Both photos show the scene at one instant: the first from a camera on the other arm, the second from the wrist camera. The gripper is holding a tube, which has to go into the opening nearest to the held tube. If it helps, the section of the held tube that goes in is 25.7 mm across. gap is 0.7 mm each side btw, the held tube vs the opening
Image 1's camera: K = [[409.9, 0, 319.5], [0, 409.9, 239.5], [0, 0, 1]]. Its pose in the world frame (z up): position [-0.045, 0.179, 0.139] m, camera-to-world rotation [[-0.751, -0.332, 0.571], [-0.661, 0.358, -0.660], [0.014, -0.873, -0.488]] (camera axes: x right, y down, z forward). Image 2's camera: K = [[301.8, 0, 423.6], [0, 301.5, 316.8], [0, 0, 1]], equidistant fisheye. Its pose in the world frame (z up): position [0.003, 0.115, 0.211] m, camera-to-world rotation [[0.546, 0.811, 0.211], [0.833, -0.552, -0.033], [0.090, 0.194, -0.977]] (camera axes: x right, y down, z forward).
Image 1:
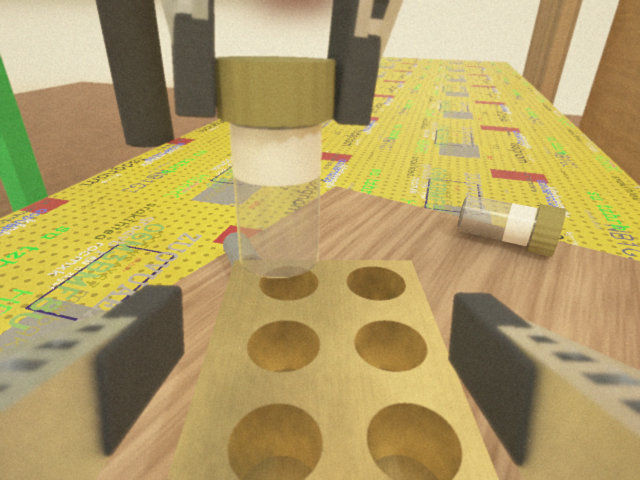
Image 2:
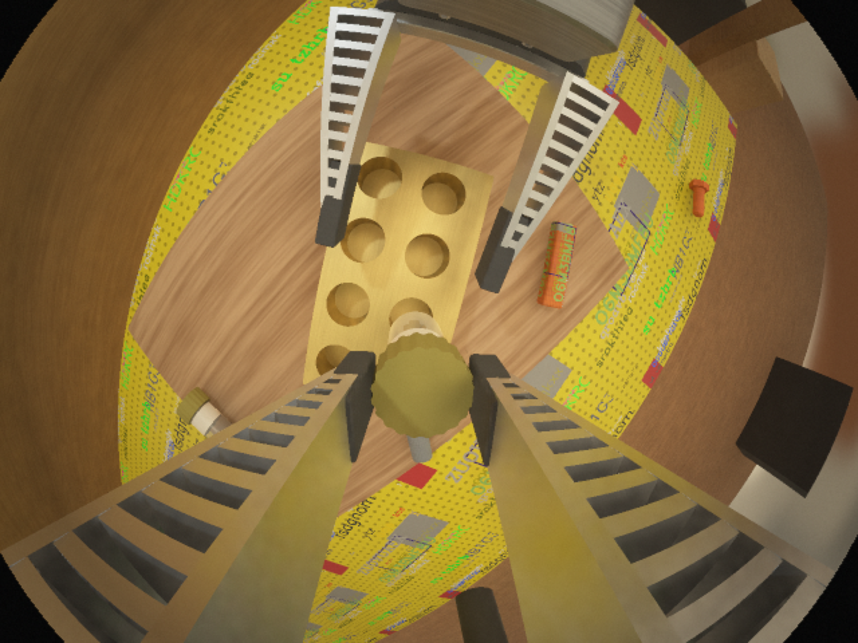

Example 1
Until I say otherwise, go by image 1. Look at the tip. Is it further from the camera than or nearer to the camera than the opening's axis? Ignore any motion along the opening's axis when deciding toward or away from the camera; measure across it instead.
further

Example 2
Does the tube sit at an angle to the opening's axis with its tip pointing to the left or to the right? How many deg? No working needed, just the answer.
1° left

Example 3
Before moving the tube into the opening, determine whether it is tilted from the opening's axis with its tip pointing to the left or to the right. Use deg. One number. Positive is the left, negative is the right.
+1

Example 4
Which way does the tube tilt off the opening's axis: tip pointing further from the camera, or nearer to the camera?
nearer
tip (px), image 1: (279, 259)
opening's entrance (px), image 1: (283, 344)
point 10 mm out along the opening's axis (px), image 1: (283, 323)
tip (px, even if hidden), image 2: (415, 336)
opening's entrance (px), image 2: (411, 319)
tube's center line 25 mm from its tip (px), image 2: (417, 354)
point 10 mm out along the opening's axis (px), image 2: (412, 323)
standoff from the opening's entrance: 36.2 mm
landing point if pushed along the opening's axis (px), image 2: (411, 321)
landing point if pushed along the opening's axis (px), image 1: (282, 342)
